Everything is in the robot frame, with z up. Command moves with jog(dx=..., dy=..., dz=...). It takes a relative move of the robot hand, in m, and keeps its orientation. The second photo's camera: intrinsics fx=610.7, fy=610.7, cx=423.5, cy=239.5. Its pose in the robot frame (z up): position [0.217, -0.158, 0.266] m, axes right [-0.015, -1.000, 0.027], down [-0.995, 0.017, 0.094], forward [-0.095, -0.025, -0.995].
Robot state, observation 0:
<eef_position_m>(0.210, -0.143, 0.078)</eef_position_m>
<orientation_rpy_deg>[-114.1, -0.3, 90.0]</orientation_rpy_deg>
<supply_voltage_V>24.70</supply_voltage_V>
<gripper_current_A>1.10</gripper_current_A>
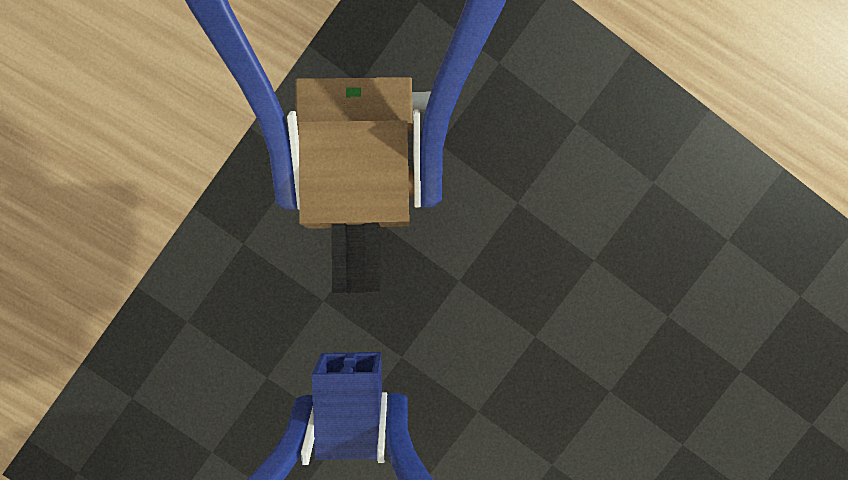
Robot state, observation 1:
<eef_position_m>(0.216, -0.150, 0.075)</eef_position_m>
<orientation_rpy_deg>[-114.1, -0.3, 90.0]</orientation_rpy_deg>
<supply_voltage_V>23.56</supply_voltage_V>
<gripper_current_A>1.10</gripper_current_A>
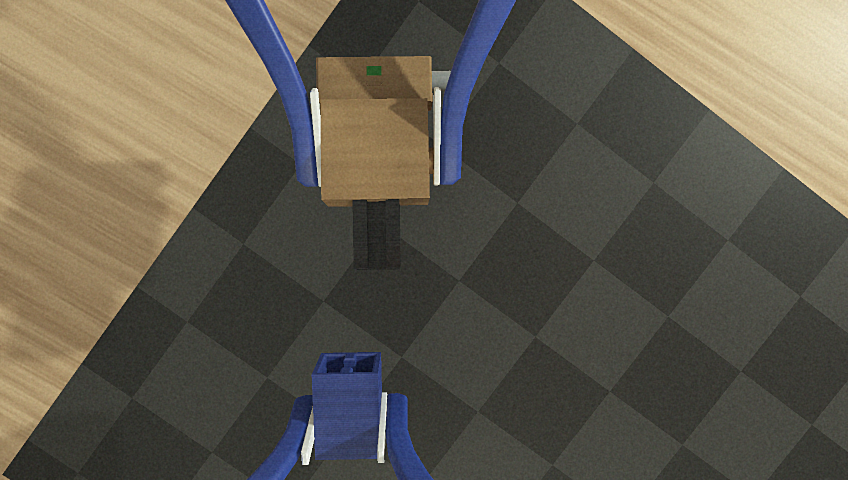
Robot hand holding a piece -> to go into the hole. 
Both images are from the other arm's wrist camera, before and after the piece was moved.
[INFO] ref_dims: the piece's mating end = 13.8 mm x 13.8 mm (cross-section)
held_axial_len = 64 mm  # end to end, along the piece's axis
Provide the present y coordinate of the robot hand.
-0.150 m
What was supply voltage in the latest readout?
23.56 V
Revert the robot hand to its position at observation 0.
jog(dx=-0.006, dy=0.007, dz=0.003)
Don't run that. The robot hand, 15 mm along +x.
jog(dx=0.015, dy=0.000, dz=0.000)
